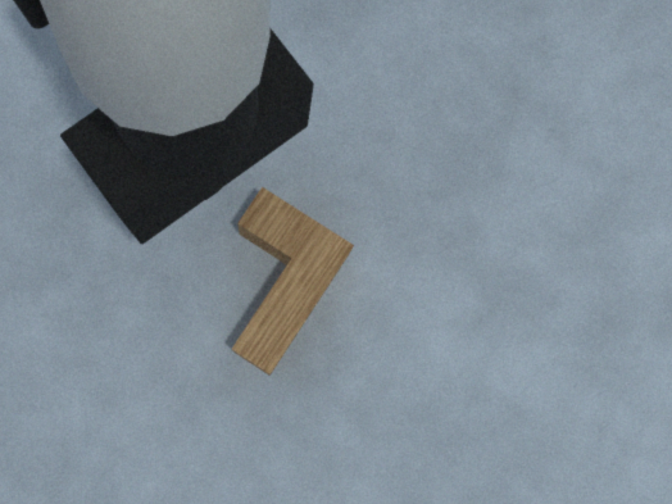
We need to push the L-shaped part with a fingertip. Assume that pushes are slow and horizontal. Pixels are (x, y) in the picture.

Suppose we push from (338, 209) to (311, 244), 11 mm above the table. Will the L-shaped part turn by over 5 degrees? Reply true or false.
false
